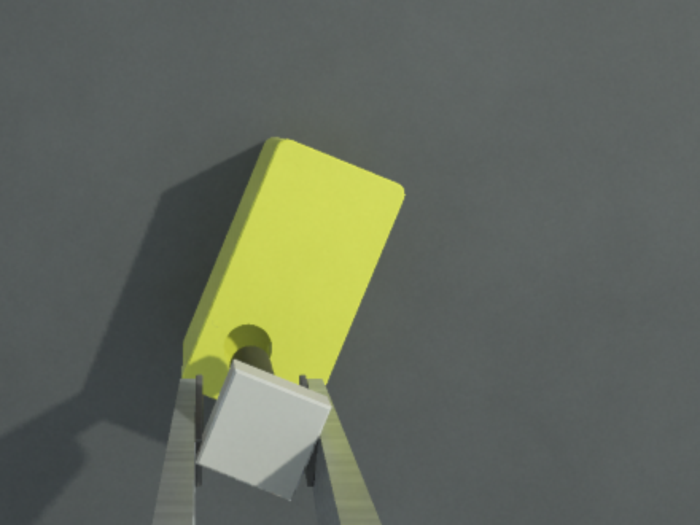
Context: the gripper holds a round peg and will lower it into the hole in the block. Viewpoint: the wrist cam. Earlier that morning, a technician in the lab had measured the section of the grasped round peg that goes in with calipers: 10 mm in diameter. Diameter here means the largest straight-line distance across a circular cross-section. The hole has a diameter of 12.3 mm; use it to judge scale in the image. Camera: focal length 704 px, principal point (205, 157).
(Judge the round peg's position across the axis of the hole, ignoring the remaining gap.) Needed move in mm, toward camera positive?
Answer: 1.5 mm

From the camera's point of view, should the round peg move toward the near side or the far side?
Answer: Toward the near side.

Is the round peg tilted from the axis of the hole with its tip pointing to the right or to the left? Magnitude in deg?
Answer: Right, 1.1°

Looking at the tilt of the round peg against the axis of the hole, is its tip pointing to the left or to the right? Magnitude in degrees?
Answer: Right, 1.1°

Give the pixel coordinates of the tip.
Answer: (250, 366)

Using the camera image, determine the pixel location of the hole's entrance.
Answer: (248, 348)

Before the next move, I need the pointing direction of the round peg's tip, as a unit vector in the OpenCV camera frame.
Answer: [0.00, -0.04, 1.00]

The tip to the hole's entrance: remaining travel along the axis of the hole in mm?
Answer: 8.5 mm

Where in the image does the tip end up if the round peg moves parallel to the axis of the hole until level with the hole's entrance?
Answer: (247, 354)

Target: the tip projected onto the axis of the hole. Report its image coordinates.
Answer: (250, 359)

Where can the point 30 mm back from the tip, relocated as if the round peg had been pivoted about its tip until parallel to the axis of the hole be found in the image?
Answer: (263, 419)
